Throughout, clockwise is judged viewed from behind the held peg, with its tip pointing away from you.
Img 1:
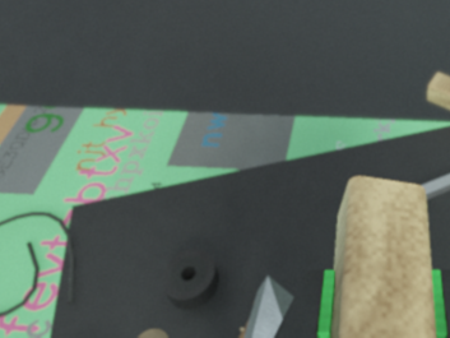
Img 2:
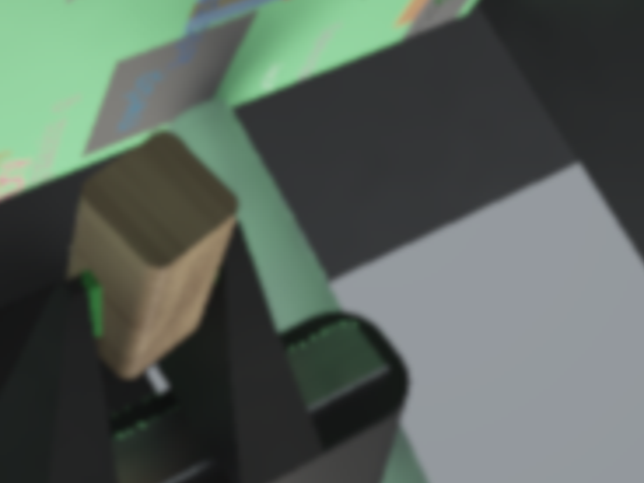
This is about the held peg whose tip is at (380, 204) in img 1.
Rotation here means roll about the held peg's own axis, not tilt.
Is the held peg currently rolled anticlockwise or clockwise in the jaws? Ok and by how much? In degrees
Clockwise, 13.2 deg
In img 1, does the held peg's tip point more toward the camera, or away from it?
Away
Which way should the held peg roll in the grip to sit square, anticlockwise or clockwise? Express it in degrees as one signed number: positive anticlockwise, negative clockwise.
+13.2
